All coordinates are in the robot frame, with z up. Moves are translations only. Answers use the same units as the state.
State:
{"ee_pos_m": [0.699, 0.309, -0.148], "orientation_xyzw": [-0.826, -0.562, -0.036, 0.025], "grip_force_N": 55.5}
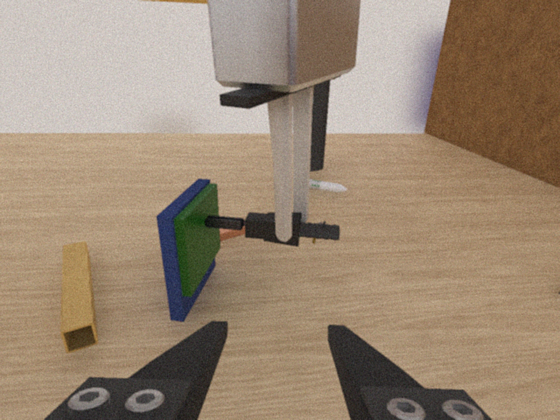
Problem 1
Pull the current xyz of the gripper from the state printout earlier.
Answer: [0.699, 0.309, -0.148]
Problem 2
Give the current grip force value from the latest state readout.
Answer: 55.5 N
